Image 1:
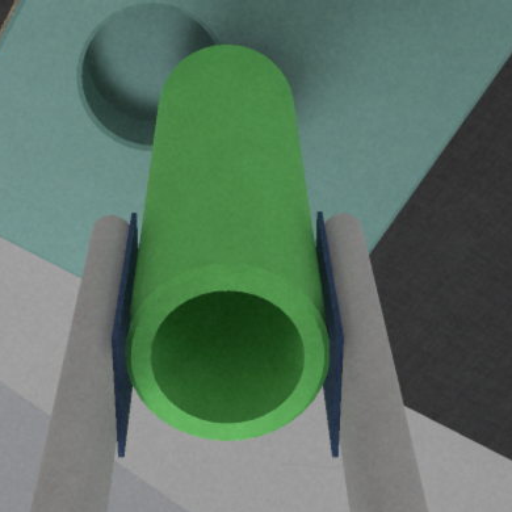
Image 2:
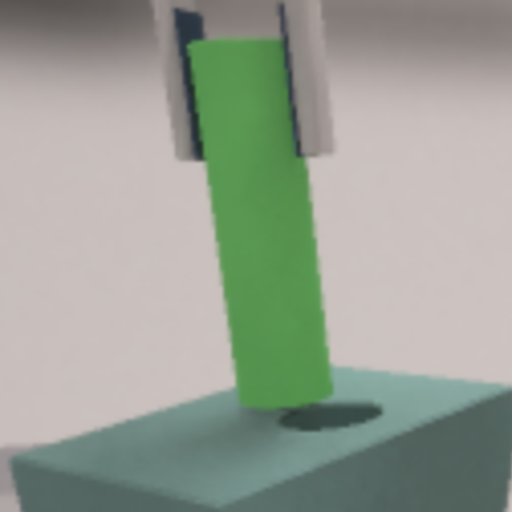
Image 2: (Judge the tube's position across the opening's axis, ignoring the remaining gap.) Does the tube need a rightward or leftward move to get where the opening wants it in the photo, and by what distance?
Rightward, 9.5 mm
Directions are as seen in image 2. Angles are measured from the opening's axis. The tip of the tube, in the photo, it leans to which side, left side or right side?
left
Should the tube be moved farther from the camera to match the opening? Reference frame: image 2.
No
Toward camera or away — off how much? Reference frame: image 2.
7.6 mm away from the camera.
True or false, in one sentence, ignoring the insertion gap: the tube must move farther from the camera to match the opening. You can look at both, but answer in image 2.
False, it must not move farther from the camera.
